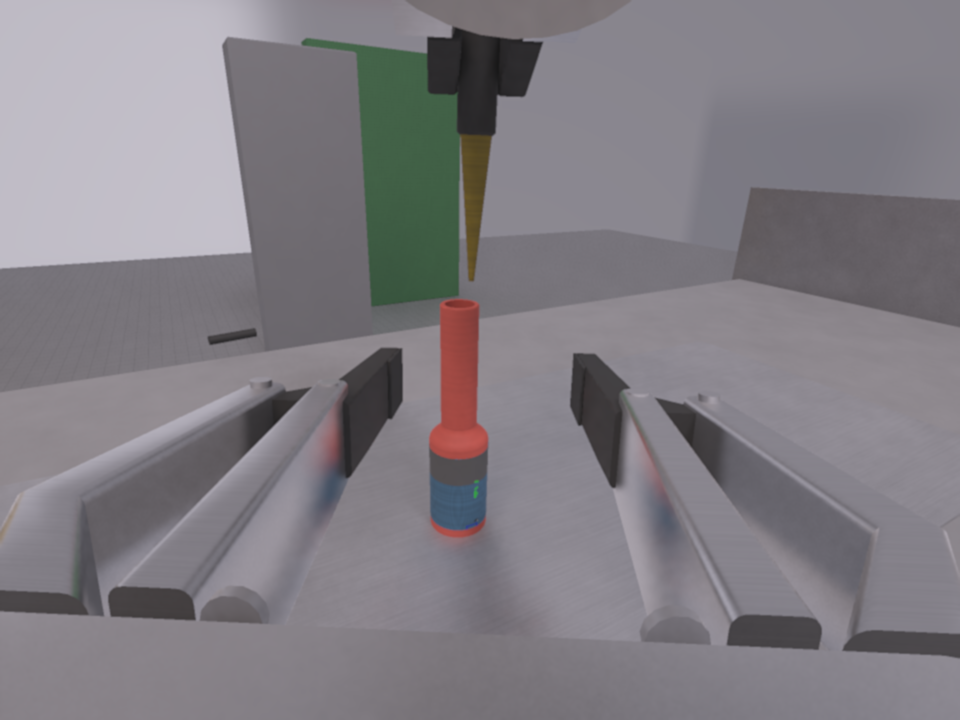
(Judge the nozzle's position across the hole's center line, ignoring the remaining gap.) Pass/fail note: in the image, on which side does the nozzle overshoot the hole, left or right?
Right
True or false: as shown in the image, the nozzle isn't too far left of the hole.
True
